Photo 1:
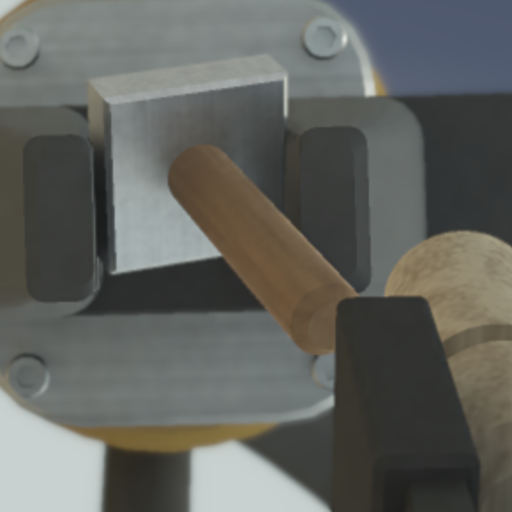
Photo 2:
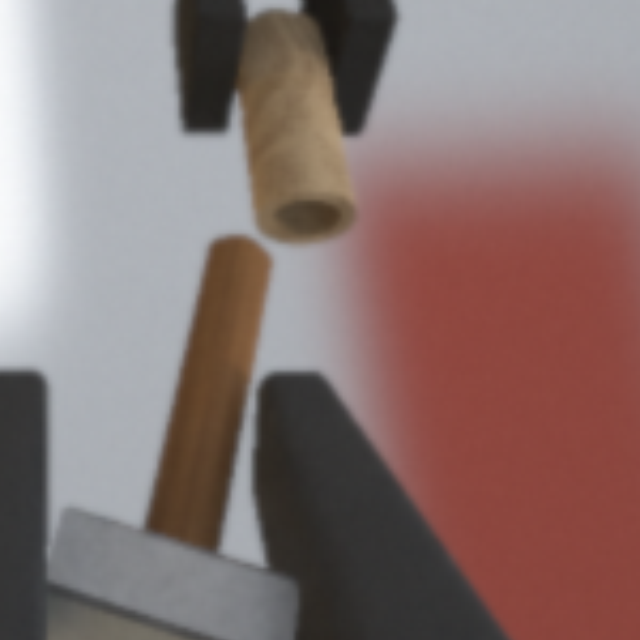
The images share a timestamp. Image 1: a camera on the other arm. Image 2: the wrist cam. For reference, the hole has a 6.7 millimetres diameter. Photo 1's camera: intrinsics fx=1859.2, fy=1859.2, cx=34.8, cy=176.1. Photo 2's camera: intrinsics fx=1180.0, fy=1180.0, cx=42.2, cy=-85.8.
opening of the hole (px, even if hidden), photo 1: (457, 295)
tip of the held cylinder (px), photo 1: (332, 325)
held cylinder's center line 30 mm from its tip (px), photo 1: (193, 168)
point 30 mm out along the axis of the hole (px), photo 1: (392, 112)
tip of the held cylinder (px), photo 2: (242, 246)
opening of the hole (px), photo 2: (305, 218)
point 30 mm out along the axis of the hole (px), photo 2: (363, 561)
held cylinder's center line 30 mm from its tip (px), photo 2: (167, 605)
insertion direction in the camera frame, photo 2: [0.01, -0.70, 0.71]
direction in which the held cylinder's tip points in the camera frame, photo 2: [0.30, -0.64, 0.71]
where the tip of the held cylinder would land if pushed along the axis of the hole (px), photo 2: (234, 185)
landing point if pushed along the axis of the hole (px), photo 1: (343, 373)

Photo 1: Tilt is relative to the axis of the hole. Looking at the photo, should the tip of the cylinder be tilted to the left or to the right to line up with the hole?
To the left.

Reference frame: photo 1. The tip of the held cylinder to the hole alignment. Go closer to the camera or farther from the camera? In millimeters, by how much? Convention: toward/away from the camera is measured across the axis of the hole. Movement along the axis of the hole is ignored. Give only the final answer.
closer, 3.6 mm

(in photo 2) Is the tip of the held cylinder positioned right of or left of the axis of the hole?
left

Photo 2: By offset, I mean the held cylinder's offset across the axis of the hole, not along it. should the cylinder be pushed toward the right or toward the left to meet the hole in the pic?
toward the right

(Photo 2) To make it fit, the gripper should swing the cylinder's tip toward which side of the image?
Left

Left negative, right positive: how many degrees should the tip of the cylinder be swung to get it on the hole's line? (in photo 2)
-16°
